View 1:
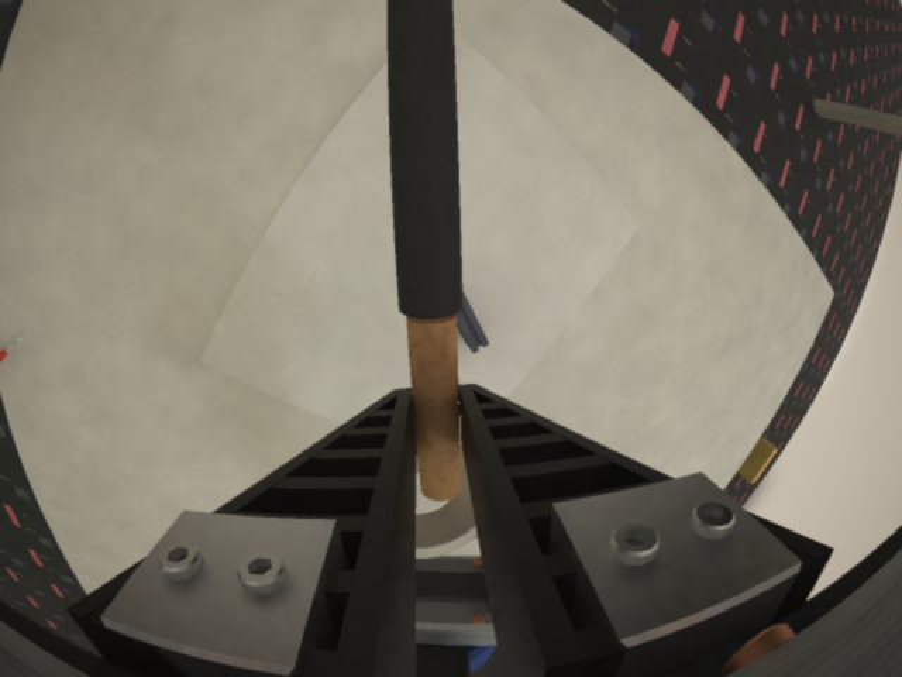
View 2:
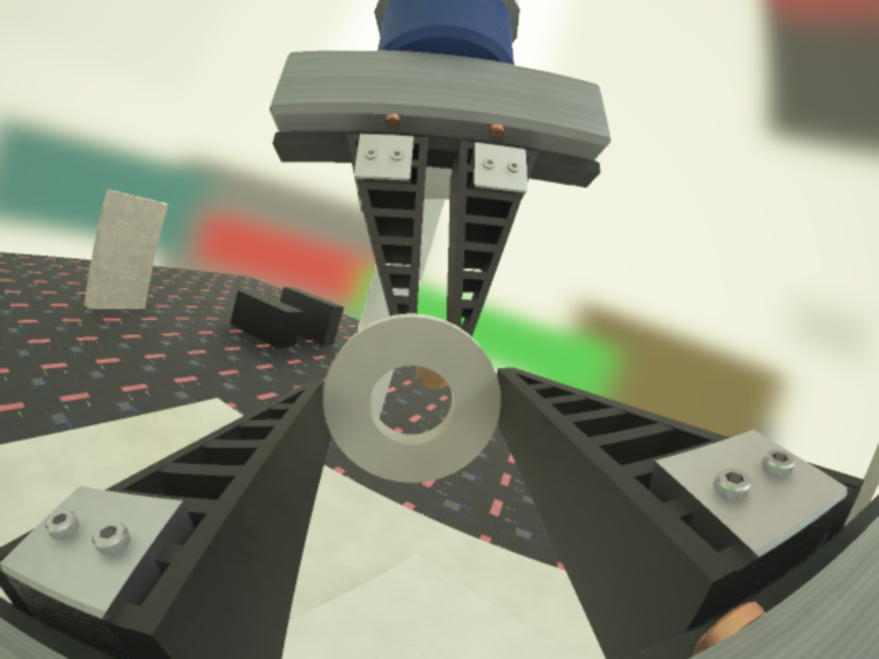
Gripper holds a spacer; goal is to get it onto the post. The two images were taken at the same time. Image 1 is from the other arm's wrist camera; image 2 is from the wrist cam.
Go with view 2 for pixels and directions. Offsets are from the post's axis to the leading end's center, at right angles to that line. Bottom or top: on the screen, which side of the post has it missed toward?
bottom

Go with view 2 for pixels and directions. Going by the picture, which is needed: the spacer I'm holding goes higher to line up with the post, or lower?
higher

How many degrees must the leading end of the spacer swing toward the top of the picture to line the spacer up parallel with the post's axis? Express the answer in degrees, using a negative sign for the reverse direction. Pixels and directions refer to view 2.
-10

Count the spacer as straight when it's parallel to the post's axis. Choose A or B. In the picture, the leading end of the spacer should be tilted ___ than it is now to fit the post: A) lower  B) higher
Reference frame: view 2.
A
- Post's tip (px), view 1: x=441, y=491
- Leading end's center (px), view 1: x=419, y=485
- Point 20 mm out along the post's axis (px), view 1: x=444, y=541
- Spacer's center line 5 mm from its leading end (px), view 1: x=420, y=496
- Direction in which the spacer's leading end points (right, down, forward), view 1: [-0.02, -0.87, -0.50]
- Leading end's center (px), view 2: x=411, y=398
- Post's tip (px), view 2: x=436, y=369
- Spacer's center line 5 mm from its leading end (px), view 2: x=412, y=405
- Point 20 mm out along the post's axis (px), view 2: x=444, y=379
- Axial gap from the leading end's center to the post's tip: 3.6 mm
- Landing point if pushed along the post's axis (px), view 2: x=411, y=395
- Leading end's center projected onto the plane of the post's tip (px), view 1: x=418, y=475
